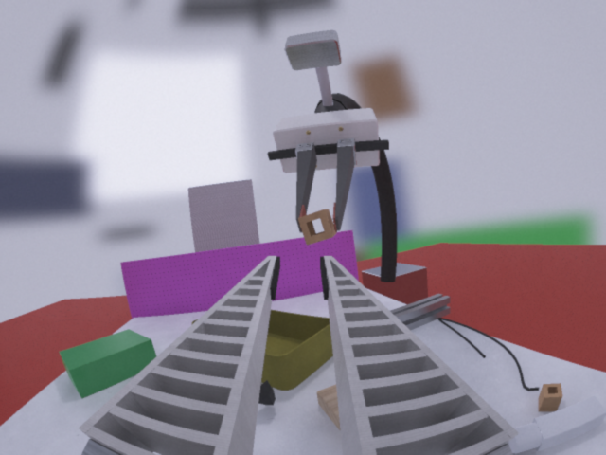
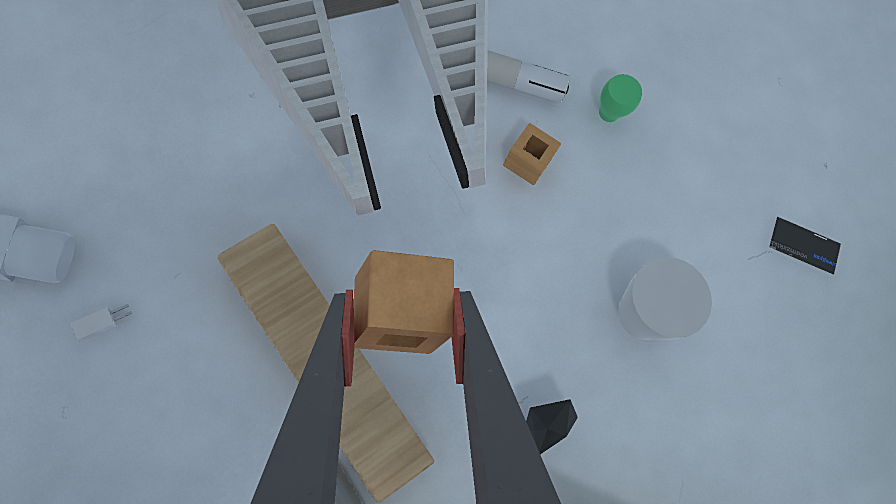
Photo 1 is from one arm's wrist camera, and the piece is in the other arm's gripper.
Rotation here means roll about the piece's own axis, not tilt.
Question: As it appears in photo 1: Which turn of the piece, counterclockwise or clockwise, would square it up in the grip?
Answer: Clockwise
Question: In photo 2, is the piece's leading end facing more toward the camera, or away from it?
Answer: Away
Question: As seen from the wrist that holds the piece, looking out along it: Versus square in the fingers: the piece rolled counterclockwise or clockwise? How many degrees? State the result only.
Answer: Clockwise, 15°
